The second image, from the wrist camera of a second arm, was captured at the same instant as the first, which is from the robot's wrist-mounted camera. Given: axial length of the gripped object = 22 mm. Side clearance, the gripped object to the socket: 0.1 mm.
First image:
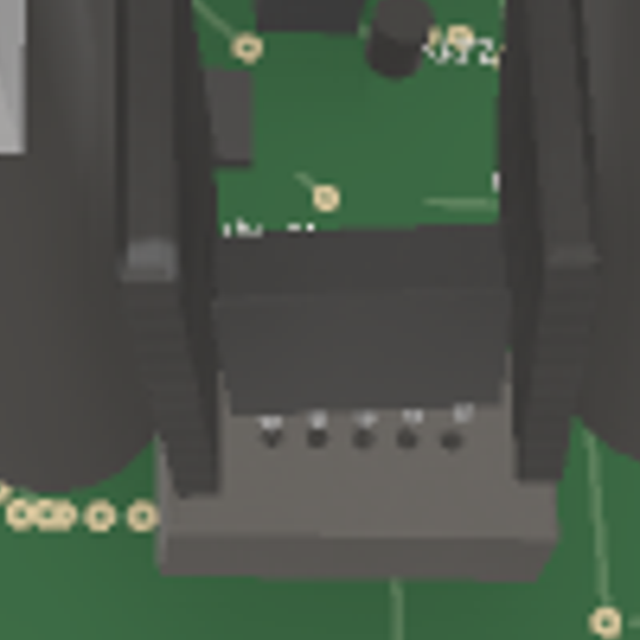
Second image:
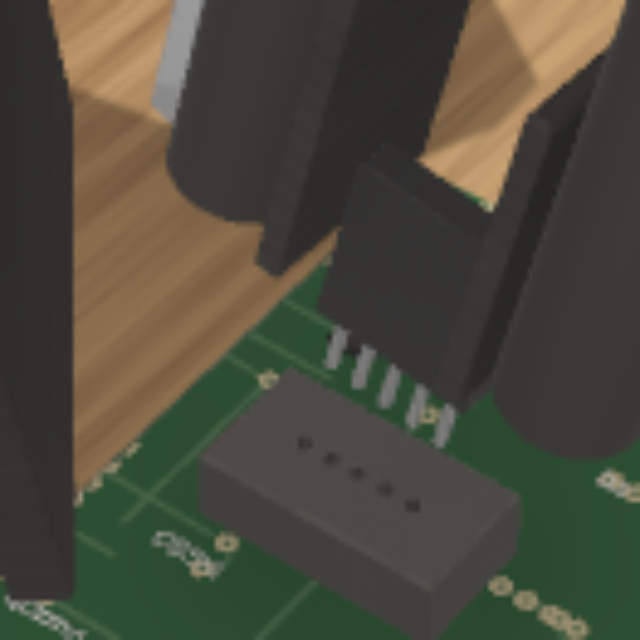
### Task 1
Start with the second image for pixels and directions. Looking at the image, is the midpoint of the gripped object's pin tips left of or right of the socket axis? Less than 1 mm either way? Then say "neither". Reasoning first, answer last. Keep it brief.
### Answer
Tip at (385, 403), socket at (358, 472)
Gap along the axis ≈ 6.7 mm
Pushed straight in, it lands at (383, 463)
Its miss has a component of 25.0 px right
Scale that way ≈ 13.3 px/mm
Offset = 25.0 / 13.3 = 1.9 mm
Final answer: right

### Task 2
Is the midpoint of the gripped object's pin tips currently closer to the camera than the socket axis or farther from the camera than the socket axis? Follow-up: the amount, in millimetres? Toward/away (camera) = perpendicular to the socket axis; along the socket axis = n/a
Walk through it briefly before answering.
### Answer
The second image: tip at (385, 403), socket at (358, 472)
The first image: tip at (366, 417), socket at (362, 437)
Let g be the gap along the axis, d the offset away from the second image's camera, and s the offset to the right in the second image
s ≈ 1.9 mm
In the second image it looks 5.2 mm out along the axis: 0.66 g + 0.75 d = 5.2
In the first image it looks 1.1 mm out along the axis: 0.44 g - 0.49 d - 0.75 s = 1.1
Solving: g = 6.8 mm, d = 1.0 mm
Final answer: farther, 1.0 mm

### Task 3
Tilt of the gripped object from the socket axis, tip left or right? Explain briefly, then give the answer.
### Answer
Tip at (385, 403)
20 mm back along its center line: (445, 218)
If it were straight, that would be at (389, 209)
The difference has a component of 56.5 px right
At about 14.24 px/mm, that's 56.5 / 14.24 = 4.0 mm
Its top leans asin(4.0 / 20) = 12° that way, so its tip points left
Final answer: left

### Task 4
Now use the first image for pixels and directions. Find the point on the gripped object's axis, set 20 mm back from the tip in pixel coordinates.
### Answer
(360, 274)

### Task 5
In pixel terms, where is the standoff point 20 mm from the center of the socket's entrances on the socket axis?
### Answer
(425, 267)

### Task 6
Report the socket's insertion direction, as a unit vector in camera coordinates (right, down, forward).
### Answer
[-0.14, 0.48, 0.87]

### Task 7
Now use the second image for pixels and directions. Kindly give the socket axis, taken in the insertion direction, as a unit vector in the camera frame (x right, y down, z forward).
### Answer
[-0.01, 0.70, 0.71]

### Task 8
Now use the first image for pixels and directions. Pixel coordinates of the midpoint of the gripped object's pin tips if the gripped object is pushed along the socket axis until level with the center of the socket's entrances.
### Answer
(347, 468)

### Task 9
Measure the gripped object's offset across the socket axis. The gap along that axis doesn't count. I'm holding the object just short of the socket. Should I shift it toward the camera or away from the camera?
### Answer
I should shift it away from the camera.
